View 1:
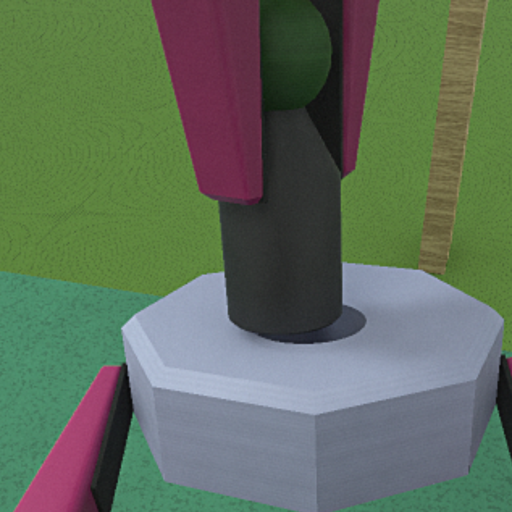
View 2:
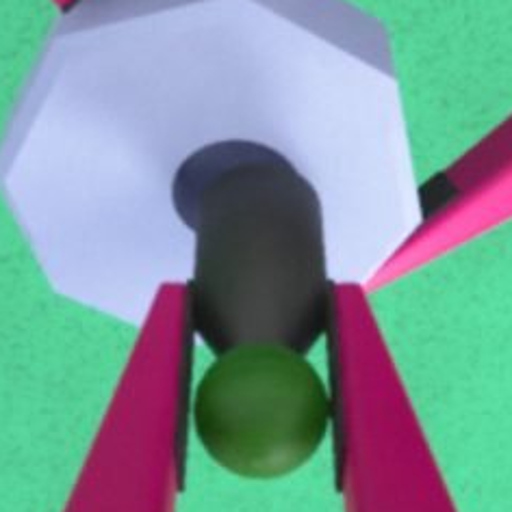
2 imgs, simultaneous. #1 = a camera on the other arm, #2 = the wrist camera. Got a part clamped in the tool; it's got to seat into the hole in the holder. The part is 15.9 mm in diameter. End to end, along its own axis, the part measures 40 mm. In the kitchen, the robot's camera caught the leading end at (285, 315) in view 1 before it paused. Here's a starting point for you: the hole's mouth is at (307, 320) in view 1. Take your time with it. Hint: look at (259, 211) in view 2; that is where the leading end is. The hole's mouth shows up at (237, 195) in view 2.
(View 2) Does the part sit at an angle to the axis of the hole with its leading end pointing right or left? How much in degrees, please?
0°
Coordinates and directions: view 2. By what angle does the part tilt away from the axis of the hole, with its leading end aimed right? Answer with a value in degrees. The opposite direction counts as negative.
0
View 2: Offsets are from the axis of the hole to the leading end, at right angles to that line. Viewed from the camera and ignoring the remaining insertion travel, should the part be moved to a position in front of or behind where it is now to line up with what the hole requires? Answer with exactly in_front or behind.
in_front
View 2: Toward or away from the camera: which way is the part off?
Away from the camera
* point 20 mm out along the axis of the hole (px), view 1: (303, 176)
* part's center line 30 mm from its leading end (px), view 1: (273, 83)
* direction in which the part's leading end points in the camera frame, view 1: [0.03, 0.90, 0.44]
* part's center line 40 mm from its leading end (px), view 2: (261, 461)
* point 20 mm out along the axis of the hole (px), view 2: (233, 301)
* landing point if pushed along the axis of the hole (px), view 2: (259, 204)
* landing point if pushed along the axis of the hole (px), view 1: (286, 324)
